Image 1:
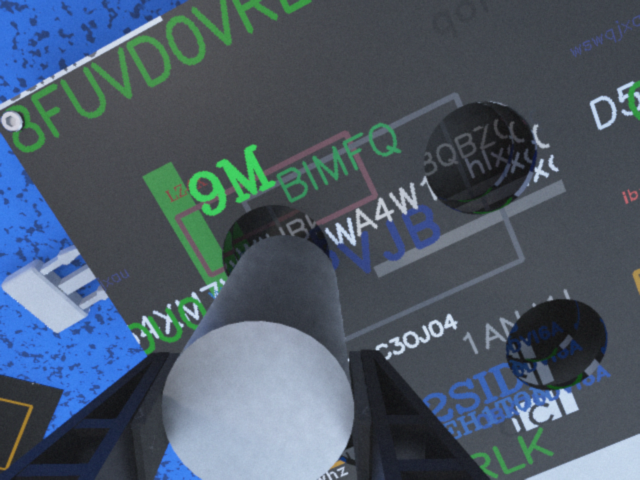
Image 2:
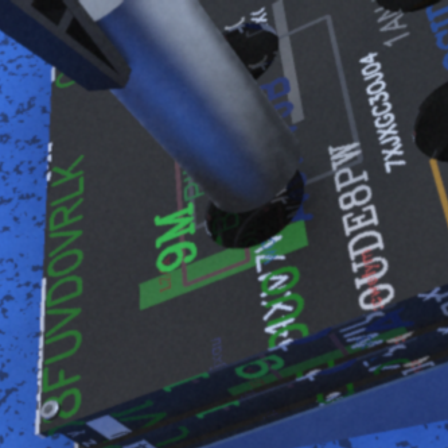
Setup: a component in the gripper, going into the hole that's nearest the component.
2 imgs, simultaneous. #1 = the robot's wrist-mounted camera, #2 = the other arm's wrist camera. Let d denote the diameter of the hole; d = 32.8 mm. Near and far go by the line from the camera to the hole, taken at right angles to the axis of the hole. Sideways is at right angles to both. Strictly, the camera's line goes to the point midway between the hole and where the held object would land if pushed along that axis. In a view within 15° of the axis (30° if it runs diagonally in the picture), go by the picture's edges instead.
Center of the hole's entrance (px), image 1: (275, 257)
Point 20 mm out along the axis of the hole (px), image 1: (270, 281)
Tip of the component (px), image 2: (254, 169)
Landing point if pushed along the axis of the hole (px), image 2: (271, 193)
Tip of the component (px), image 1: (284, 286)
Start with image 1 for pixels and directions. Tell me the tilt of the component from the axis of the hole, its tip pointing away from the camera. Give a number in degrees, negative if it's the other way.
4
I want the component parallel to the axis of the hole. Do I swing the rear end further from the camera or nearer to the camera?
Further
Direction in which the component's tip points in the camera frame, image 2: [0.41, 0.45, 0.79]
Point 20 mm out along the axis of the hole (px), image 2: (220, 158)
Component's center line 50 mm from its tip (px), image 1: (267, 366)
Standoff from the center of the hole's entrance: 10.9 mm
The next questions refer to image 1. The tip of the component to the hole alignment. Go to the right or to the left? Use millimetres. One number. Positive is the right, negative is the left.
-4.2
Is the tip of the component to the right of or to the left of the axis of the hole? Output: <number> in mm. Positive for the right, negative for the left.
4.2
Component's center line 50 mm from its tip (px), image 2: (143, 33)
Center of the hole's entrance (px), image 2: (253, 203)
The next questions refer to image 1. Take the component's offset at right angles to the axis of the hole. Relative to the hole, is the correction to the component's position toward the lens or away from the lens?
Toward the lens
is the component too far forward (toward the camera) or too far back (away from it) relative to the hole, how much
too far back, 4.2 mm
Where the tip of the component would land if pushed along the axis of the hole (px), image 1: (286, 272)
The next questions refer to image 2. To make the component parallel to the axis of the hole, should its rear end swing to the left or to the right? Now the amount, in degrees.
Right, 3 degrees
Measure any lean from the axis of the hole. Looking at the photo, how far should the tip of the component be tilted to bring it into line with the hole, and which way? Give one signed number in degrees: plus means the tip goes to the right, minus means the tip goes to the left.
-3°
